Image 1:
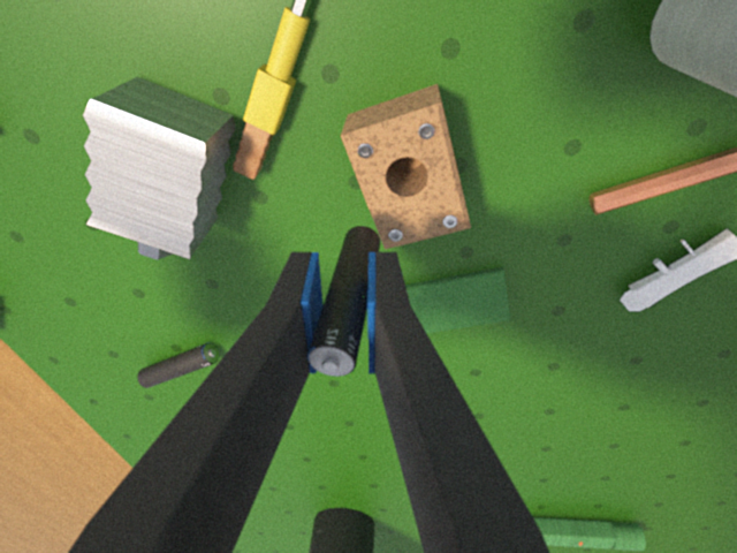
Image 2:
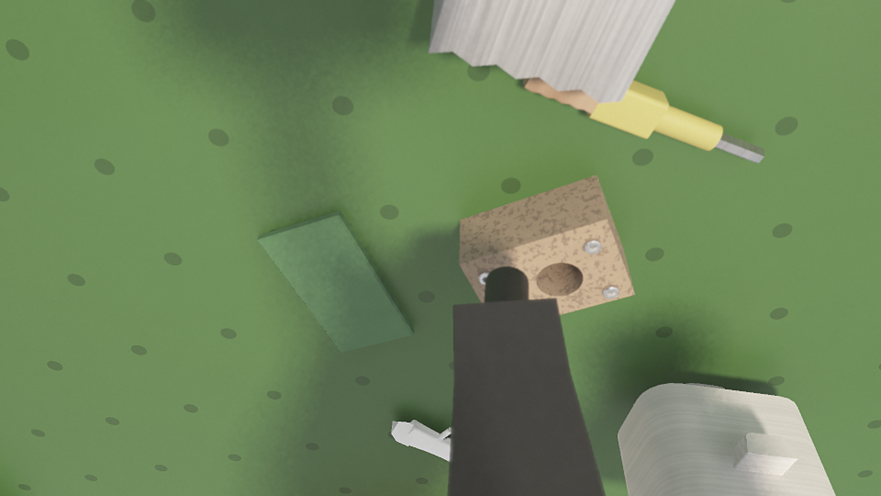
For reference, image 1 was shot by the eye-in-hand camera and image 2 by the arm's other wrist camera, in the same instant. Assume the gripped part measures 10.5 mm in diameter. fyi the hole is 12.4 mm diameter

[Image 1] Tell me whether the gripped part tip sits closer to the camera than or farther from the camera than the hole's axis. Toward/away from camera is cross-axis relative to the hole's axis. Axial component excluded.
Farther
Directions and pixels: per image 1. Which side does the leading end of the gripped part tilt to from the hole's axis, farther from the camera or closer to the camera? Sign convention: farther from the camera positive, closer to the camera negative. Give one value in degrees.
-3
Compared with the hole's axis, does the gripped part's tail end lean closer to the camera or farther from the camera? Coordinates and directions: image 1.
Farther
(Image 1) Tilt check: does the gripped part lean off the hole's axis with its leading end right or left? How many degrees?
4 degrees right
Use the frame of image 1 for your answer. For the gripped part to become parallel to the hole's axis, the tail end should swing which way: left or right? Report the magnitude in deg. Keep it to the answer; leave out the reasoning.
4 degrees right
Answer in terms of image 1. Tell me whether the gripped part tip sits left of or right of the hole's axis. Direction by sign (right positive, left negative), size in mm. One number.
-11.1
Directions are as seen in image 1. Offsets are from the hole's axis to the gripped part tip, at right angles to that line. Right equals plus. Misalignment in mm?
-11.1 mm
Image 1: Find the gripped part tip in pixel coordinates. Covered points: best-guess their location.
(362, 240)
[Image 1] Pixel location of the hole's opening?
(406, 177)
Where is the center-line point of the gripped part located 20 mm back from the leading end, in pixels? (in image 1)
(350, 286)
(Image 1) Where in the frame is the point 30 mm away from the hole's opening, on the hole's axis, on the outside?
(406, 232)
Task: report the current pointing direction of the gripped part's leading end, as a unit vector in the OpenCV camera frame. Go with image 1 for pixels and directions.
[0.14, -0.65, 0.75]
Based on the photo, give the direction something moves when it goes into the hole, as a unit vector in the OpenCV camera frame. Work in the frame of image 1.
[0.07, -0.61, 0.79]
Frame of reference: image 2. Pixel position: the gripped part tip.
(506, 282)
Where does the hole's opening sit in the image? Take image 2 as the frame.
(559, 279)
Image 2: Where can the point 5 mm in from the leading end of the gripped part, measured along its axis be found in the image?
(506, 295)
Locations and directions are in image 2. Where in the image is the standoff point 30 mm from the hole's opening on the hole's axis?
(572, 370)
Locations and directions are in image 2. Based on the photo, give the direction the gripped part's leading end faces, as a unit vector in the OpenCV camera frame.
[0.09, -0.60, 0.79]
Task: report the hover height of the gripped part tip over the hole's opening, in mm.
12.2
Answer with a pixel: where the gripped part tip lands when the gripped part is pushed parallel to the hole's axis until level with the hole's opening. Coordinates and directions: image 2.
(505, 248)
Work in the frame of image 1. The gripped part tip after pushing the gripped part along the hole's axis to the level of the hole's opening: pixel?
(365, 218)
